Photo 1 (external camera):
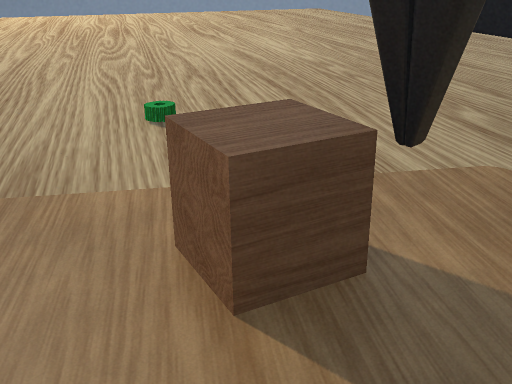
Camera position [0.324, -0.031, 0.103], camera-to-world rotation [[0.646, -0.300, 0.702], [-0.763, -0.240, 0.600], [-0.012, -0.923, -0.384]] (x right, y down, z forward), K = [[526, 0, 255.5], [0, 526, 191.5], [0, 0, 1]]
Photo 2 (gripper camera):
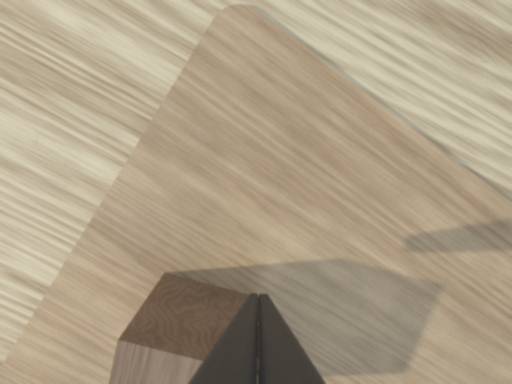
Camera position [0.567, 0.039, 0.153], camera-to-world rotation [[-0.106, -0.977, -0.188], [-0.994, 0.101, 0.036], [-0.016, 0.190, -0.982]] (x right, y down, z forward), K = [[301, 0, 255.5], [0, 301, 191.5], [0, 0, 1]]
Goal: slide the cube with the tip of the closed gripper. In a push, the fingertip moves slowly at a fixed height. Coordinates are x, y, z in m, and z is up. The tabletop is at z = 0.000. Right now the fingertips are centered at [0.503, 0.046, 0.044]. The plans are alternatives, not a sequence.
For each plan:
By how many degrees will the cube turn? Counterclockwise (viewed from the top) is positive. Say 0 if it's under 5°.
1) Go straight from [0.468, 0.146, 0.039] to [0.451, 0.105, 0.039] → 20
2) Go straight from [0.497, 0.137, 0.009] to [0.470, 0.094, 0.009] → 0
